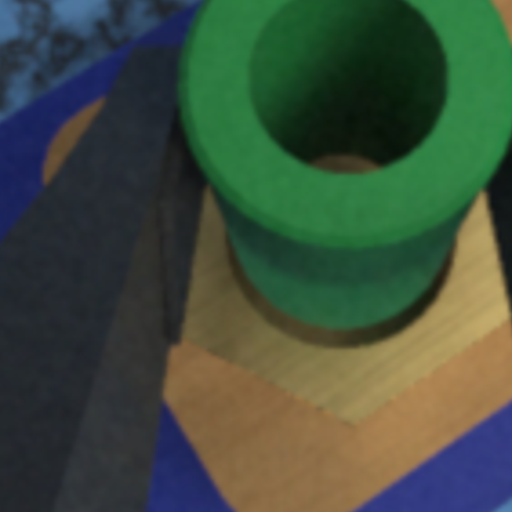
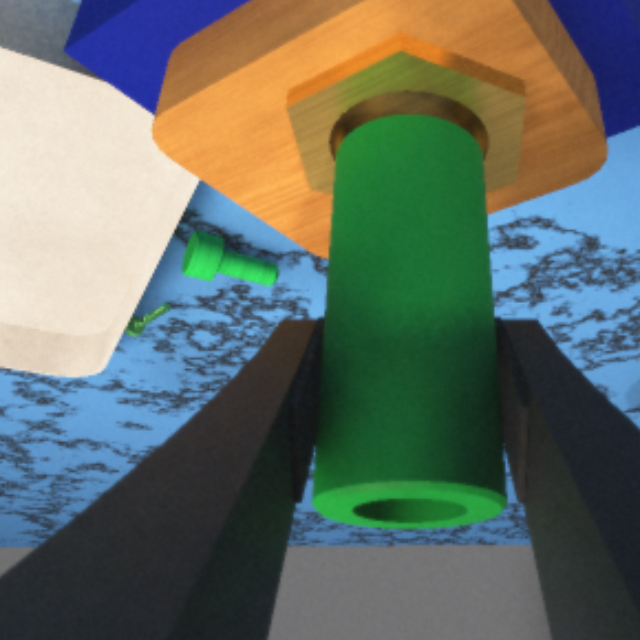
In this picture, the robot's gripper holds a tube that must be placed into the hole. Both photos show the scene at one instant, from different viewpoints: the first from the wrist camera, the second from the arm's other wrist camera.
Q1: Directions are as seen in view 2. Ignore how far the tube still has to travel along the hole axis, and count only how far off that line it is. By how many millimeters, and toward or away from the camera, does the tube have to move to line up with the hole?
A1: 1.3 mm toward the camera.
